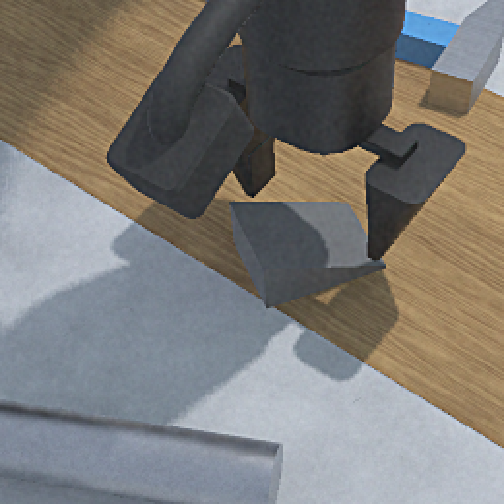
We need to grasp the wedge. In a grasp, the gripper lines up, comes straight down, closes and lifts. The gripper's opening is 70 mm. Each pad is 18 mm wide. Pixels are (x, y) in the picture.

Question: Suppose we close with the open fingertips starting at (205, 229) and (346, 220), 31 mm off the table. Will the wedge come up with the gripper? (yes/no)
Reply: no
